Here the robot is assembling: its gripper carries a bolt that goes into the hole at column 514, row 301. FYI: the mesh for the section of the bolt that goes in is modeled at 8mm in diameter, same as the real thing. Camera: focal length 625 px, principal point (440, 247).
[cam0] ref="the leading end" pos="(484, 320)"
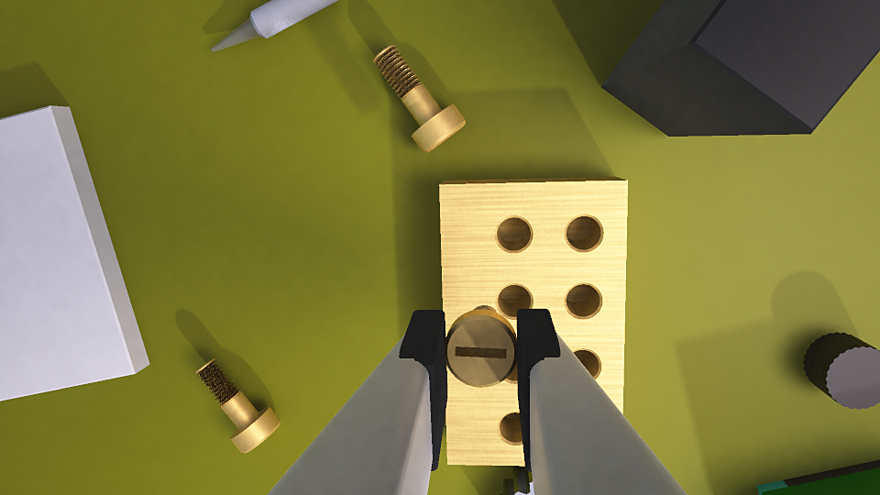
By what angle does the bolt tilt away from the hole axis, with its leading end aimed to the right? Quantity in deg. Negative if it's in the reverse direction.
1
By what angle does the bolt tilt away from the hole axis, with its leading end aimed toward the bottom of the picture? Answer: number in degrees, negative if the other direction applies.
4
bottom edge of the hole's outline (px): (514, 317)
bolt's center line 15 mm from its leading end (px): (483, 334)
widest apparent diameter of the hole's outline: 33 px
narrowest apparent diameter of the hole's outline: 32 px
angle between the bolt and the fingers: 6°
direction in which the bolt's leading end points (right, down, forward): [0.10, -0.10, 0.99]
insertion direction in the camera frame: [0.08, -0.17, 0.98]
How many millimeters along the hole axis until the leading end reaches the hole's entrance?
Unclear when looking along the axis: about 16 to 35 mm. A look from the side would settle it.
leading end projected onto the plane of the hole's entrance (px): (485, 299)
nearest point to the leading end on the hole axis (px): (517, 322)
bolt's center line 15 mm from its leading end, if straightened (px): (484, 338)
